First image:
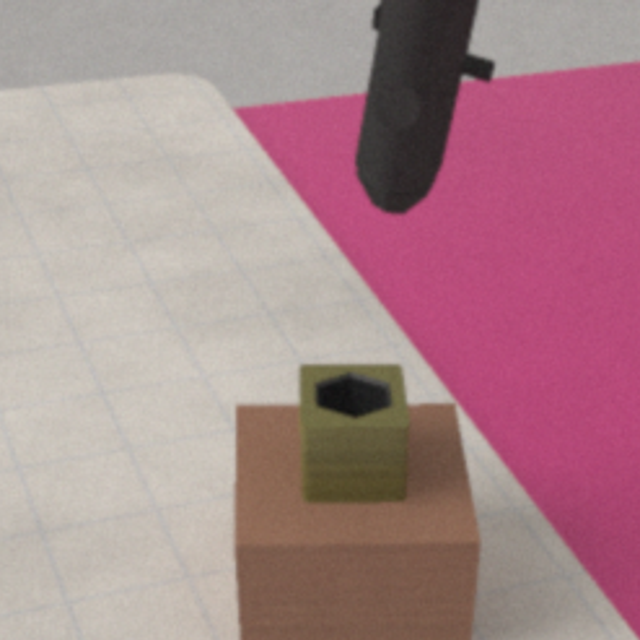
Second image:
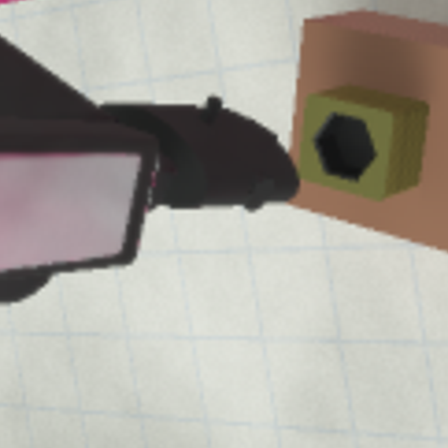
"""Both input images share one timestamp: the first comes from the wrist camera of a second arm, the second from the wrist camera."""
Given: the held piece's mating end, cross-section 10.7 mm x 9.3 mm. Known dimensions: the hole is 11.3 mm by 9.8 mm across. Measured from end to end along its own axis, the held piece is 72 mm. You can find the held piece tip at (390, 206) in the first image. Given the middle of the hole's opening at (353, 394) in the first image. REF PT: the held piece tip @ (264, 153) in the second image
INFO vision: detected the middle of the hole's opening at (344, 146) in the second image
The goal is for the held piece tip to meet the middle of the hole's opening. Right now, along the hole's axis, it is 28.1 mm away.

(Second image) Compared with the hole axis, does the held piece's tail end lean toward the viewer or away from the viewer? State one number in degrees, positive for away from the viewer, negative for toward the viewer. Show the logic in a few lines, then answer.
If it were straight, the held piece would be seen about 36° from end-on
It's seen about 32° from end-on
Its tail end leans 36 - 32 = 4° toward the viewer, so its tip points away from the viewer
So: -4

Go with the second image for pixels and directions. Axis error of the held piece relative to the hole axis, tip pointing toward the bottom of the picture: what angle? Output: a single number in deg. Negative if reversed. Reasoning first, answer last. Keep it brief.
Tip at (264, 153)
20 mm back along its center line: (185, 154)
If it were straight, that would be at (182, 178)
The difference has a component of 22.1 px toward the top of the picture
At about 7.33 px/mm, that's 22.1 / 7.33 = 3.0 mm
Its tail end leans asin(3.0 / 20) = 9° that way, so its tip points toward the bottom of the picture
So: 9

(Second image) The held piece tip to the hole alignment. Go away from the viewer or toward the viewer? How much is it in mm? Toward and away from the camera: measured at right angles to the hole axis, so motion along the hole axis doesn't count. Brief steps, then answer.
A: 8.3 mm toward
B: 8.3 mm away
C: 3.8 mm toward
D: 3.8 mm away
The second image: tip at (264, 153), hole at (344, 146)
The first image: tip at (390, 206), hole at (353, 394)
Let g be the gap along the axis, d the offset away from the second image's camera, and s the offset downward in the second image
s ≈ -2.7 mm
In the second image it looks 11.5 mm out along the axis: 0.53 g + 0.85 d + 0.01 s = 11.5
In the first image it looks 23.0 mm out along the axis: 0.86 g + 0.44 d - 0.26 s = 23.0
Solving: g = 27.9 mm, d = -3.8 mm
So: D

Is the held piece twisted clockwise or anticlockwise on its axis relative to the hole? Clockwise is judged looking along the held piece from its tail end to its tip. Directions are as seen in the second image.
clockwise

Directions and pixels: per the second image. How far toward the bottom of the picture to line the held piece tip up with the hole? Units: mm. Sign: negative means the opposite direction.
2.7

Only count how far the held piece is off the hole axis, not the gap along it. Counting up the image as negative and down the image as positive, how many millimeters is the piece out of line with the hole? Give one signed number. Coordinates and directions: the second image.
-2.7 mm
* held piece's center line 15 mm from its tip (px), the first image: (415, 84)
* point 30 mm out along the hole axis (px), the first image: (355, 183)
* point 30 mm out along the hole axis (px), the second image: (241, 179)
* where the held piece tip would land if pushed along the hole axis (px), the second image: (359, 125)
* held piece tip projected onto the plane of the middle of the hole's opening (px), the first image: (384, 403)

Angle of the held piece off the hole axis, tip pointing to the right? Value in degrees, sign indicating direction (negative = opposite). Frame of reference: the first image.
-10

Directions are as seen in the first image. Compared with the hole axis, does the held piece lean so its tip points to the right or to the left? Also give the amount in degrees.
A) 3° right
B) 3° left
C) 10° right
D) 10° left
D

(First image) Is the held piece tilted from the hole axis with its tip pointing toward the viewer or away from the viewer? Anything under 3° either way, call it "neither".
neither
